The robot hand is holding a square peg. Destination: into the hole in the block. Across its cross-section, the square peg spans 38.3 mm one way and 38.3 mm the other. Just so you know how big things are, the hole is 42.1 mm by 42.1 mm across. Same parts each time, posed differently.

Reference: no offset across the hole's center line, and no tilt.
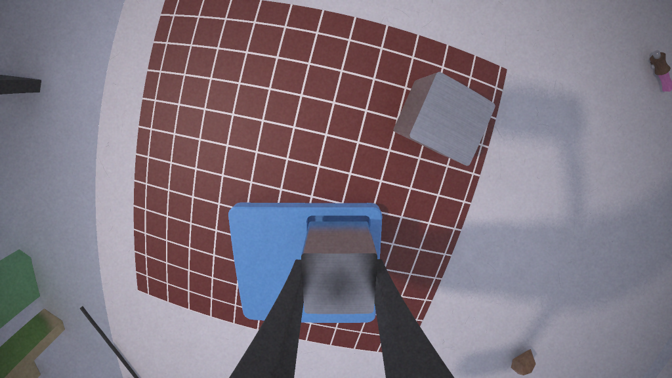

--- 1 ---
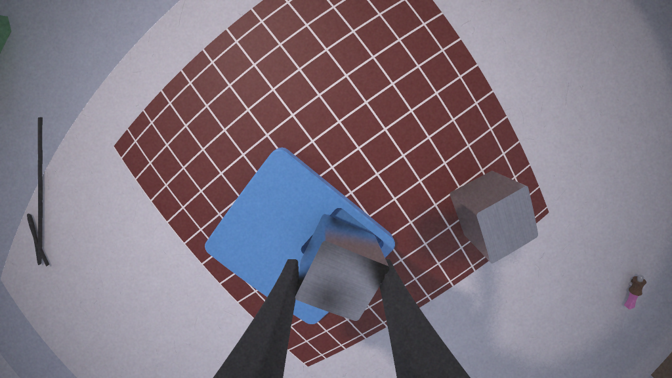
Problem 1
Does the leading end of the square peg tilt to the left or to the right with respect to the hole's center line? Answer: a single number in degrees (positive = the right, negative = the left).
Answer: -2
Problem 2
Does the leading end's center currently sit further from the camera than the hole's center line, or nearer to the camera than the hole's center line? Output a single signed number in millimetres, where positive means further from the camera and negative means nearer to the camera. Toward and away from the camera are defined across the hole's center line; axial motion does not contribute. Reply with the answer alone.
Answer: -0.6
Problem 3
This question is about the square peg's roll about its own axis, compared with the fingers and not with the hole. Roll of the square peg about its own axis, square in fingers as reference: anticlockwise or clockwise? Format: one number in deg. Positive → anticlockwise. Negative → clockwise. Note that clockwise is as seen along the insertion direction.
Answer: -25
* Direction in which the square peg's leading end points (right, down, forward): [-0.04, -0.21, 0.98]

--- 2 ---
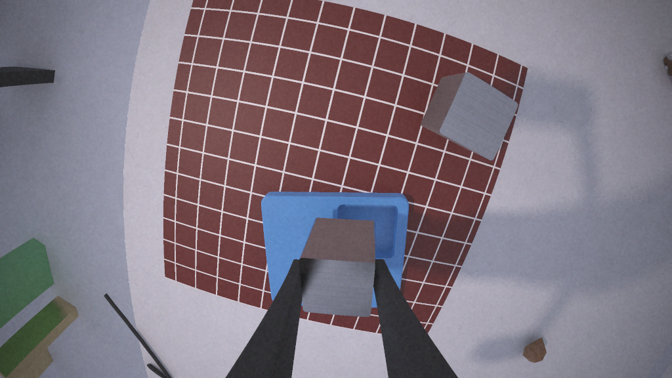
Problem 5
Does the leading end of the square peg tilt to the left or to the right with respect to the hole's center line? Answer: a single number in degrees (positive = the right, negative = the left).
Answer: 5
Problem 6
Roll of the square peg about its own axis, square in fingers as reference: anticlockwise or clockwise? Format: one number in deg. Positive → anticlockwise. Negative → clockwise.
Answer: 0
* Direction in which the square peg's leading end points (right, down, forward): [0.12, -0.36, 0.92]

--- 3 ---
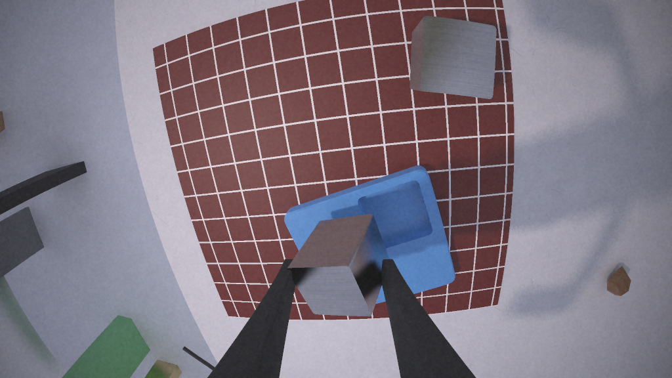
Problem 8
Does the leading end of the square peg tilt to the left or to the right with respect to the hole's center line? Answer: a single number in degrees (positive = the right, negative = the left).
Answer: 14
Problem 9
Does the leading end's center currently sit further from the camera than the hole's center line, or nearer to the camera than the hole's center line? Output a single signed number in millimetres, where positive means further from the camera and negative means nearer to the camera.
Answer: 10.6
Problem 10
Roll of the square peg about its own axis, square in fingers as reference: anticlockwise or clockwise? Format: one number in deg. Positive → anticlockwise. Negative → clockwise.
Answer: 22
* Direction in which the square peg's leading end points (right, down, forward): [0.34, -0.48, 0.81]

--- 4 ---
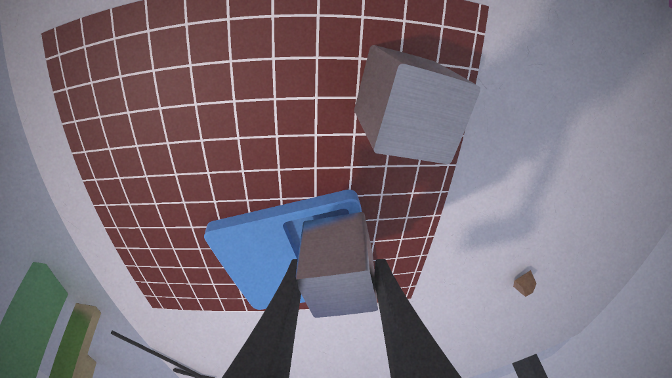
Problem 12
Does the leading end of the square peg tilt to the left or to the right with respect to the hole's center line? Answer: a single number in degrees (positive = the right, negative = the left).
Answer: 8
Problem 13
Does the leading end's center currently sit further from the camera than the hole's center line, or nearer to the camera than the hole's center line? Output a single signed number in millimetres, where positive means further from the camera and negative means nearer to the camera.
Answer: -1.2
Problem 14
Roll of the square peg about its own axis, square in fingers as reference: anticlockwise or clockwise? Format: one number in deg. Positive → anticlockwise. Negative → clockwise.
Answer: 12
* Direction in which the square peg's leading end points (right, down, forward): [0.01, -0.57, 0.82]

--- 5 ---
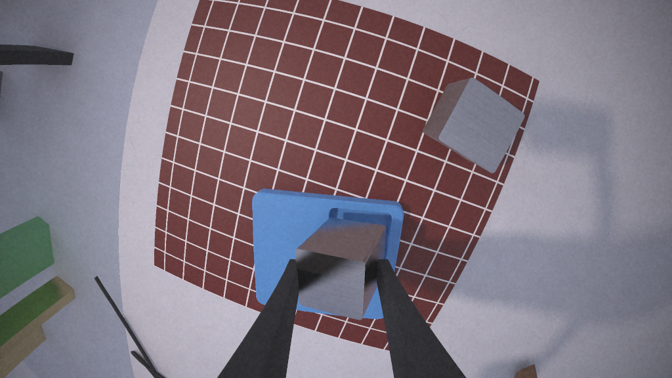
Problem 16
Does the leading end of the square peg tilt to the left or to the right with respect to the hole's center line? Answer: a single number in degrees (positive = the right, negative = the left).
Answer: 16
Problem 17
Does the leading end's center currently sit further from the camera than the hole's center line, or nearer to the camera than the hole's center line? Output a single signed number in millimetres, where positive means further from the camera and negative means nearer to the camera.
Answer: 1.5
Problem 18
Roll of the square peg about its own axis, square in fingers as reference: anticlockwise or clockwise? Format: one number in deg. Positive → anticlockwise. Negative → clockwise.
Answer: 0
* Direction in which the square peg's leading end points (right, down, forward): [0.37, -0.28, 0.89]

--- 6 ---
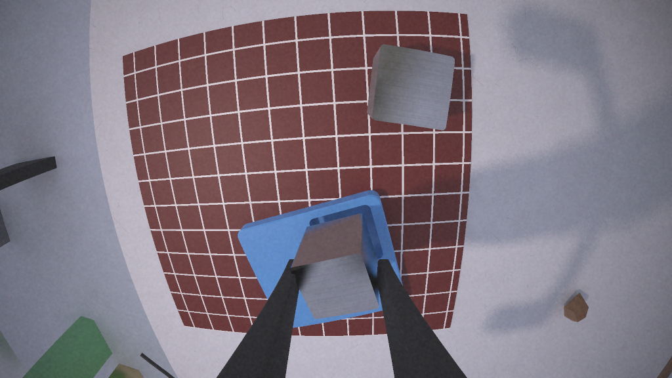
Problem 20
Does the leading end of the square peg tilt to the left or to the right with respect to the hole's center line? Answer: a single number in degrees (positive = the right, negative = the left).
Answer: 3
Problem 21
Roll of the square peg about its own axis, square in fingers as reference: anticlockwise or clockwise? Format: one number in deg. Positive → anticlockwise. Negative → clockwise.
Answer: 18
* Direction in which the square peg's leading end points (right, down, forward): [0.10, -0.36, 0.93]

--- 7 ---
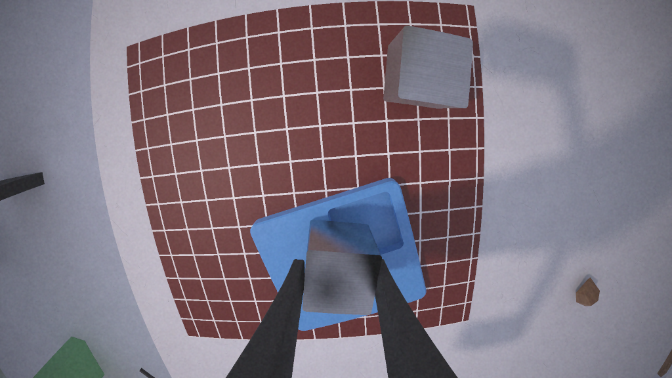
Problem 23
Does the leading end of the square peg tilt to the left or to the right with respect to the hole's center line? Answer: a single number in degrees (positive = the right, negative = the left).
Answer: -2
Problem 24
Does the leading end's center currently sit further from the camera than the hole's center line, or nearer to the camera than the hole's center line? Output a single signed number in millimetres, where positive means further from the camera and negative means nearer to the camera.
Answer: 9.5
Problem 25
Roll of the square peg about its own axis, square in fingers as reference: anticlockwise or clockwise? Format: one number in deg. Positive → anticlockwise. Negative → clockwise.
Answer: -6
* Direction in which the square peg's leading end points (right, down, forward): [-0.04, -0.24, 0.97]
